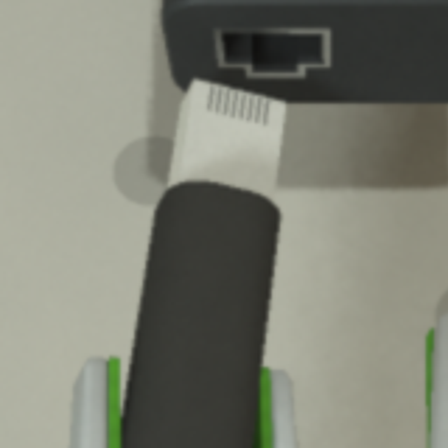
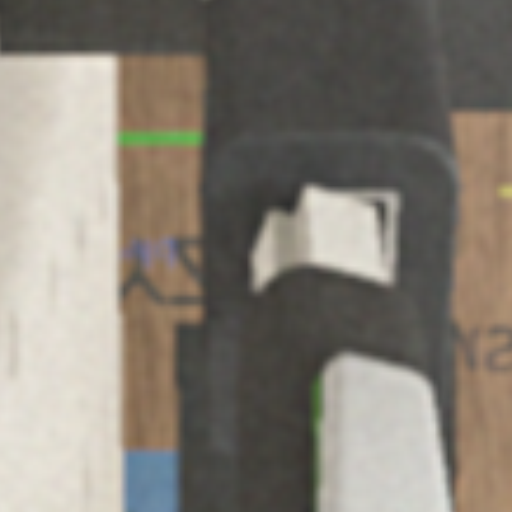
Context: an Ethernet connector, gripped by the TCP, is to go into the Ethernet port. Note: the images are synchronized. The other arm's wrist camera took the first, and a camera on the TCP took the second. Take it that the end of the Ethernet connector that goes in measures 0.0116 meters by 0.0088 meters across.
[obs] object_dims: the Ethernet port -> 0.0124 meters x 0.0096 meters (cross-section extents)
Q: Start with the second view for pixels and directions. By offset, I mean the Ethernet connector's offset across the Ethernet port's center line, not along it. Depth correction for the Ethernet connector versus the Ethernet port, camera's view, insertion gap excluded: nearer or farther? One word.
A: farther
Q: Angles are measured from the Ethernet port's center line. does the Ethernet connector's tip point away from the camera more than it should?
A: yes
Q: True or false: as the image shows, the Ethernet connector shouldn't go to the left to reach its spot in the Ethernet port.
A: True
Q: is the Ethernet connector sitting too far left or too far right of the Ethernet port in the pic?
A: too far left
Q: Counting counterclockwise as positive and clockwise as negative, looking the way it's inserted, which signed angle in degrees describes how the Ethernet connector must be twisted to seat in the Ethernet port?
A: 19.4°
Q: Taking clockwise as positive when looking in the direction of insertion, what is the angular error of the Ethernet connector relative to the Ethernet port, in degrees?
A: 19.4°
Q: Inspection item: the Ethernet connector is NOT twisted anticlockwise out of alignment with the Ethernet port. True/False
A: True
